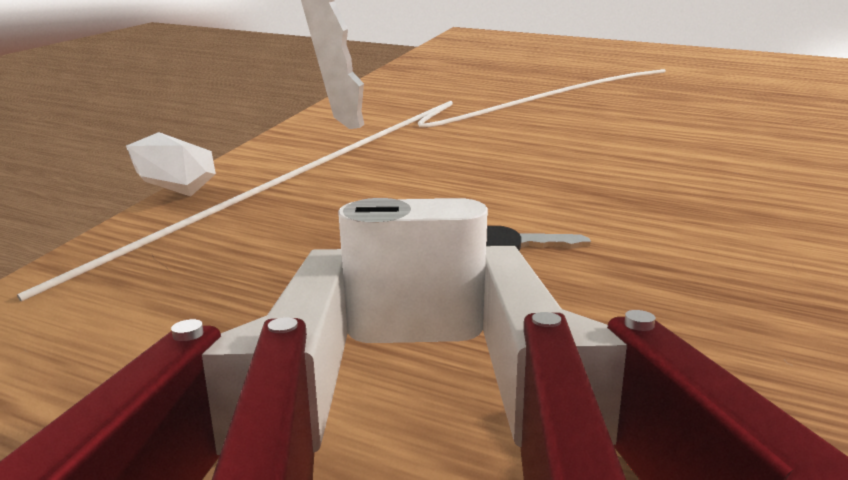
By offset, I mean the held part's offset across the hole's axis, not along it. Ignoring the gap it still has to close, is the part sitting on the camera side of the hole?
No

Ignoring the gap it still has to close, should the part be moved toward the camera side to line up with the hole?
Yes

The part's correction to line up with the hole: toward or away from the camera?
Toward

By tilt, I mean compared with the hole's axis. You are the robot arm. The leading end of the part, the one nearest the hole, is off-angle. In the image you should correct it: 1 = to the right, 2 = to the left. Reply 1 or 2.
2

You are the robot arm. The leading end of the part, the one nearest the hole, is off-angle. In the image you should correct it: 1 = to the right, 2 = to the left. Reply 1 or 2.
2

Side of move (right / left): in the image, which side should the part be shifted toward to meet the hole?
Right
